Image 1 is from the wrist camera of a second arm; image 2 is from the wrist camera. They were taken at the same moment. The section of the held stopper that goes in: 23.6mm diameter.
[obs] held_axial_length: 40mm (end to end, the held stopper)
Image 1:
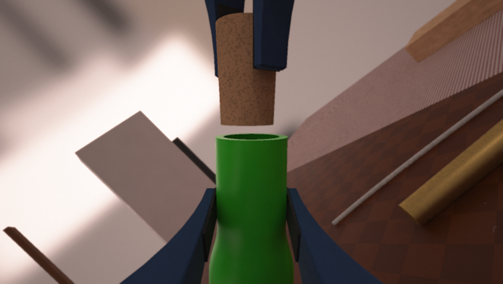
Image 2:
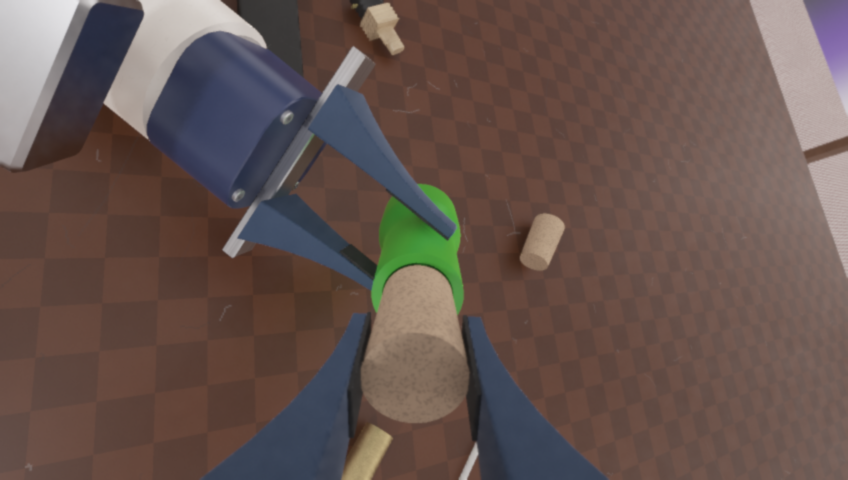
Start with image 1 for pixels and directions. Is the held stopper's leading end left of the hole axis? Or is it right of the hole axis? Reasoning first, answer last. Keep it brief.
Tip at (247, 124), hole at (251, 136)
Gap along the axis ≈ 5.2 mm
Pushed straight in, it lands at (247, 136)
Its miss has a component of 4.2 px left
Scale that way ≈ 2.35 px/mm
Offset = 4.2 / 2.35 = 1.8 mm
So: left
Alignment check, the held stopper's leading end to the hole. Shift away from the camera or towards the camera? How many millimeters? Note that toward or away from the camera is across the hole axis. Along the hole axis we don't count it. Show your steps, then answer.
Image 1: tip at (247, 124), hole at (251, 136)
Image 2: tip at (417, 297), hole at (417, 295)
Let g be the gap along the axis, d the offset away from image 1's camera, and s the offset to the right in image 1
s ≈ -1.8 mm
In image 1 it looks 5.0 mm out along the axis: 0.99 g + 0.1 d = 5.0
In image 2 it looks 0.0 mm across the axis (right is positive): 0.82 d - 0.57 s = 0.0
Solving: g = 5.2 mm, d = -1.3 mm
So: away, 1.3 mm
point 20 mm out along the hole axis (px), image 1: (251, 88)
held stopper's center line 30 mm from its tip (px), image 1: (247, 50)
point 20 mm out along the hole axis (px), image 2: (416, 328)
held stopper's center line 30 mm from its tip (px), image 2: (415, 354)
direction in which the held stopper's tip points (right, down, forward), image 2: [0.00, -0.34, 0.94]
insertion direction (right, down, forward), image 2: [0.00, -0.34, 0.94]
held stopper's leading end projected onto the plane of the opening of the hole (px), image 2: (417, 289)
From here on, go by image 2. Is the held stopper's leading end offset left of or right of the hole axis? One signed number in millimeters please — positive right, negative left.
0.0
